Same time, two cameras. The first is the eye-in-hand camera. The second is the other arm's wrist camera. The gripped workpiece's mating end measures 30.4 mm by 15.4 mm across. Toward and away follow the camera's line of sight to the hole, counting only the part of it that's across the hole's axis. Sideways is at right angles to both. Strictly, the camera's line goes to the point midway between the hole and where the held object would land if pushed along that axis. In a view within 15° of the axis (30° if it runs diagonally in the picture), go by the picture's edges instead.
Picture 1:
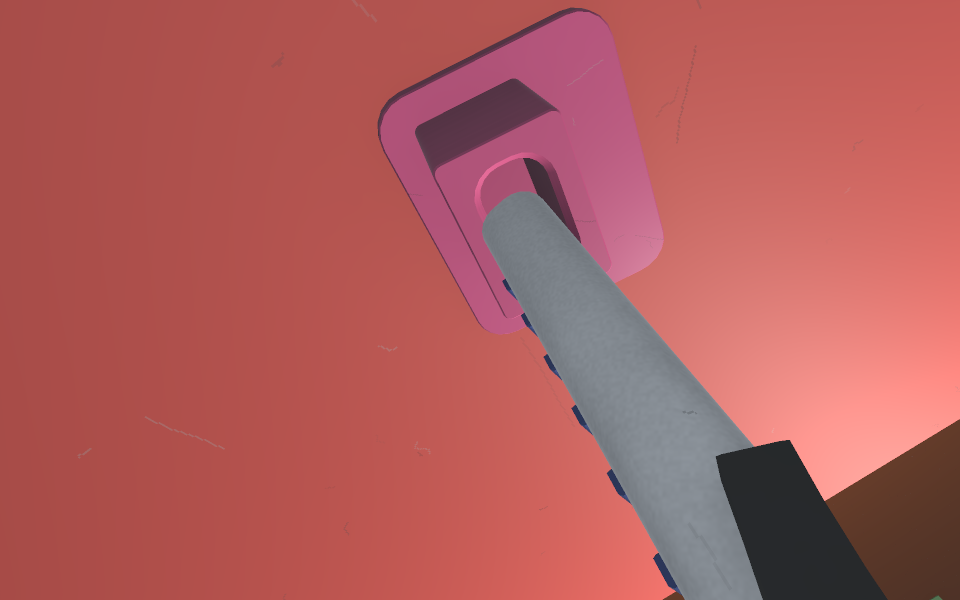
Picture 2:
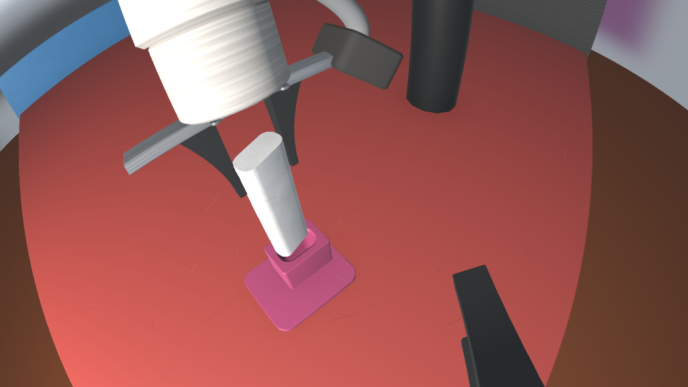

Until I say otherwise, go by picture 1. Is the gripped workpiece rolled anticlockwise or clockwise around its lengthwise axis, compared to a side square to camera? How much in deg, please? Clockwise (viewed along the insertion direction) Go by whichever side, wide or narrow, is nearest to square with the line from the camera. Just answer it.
anticlockwise, 5°
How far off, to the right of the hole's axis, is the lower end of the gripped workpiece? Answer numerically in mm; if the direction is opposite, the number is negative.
-1.6
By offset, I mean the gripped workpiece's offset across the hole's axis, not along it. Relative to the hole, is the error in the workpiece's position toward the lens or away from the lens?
Away from the lens
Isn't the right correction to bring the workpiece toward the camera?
Yes
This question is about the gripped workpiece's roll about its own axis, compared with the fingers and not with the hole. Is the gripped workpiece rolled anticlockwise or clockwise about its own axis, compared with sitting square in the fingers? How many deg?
anticlockwise, 17°
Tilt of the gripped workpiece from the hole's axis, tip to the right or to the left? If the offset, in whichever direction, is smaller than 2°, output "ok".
ok
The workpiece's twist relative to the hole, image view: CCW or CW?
CCW
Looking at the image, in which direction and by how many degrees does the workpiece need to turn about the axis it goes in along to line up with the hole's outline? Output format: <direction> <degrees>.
clockwise 16
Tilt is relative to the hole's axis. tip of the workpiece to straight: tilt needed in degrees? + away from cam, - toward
+2°
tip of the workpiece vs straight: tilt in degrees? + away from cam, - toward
-2°
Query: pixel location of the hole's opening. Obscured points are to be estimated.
(530, 224)
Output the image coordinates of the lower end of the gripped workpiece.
(538, 248)
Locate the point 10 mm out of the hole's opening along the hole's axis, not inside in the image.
(543, 243)
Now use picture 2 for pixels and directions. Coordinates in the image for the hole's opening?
(296, 244)
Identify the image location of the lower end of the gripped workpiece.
(291, 239)
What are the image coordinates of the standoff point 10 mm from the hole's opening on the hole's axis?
(294, 238)
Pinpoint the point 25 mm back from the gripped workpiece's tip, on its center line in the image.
(284, 222)
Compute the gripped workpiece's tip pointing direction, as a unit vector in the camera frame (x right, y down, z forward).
[0.05, 0.59, 0.80]
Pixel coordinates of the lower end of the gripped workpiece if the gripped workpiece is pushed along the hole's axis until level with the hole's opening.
(293, 244)
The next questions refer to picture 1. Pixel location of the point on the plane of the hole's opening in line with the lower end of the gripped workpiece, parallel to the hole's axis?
(528, 233)
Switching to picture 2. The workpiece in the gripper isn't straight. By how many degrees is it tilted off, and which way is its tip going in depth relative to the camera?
2°, tip away from the camera
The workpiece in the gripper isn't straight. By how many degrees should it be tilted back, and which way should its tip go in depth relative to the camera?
2°, tip toward the camera
